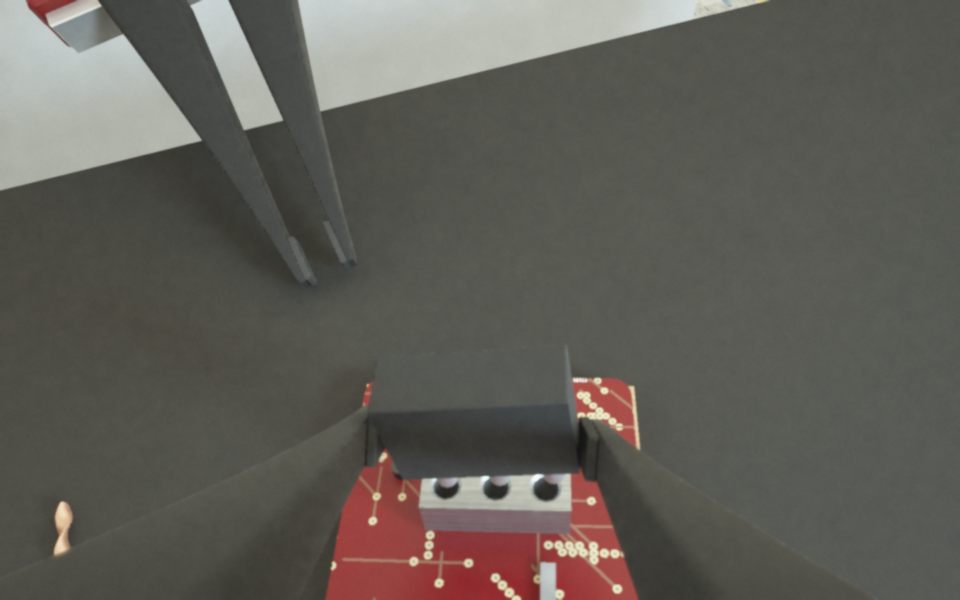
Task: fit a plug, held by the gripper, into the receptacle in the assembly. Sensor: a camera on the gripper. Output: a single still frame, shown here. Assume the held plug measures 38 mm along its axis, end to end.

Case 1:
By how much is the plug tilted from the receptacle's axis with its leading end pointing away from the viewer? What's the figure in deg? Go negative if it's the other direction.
-1
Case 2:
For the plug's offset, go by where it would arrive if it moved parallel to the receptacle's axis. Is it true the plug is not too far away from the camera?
Yes
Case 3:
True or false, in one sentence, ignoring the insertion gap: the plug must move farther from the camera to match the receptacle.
True, it must move farther from the camera.
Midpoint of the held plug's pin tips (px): (500, 475)
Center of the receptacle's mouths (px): (495, 486)
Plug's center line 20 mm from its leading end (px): (484, 429)
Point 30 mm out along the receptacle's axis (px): (487, 419)
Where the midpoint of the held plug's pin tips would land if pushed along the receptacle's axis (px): (502, 500)
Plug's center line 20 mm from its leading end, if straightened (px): (495, 429)
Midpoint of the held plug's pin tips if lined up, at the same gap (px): (492, 461)
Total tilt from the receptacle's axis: 6°
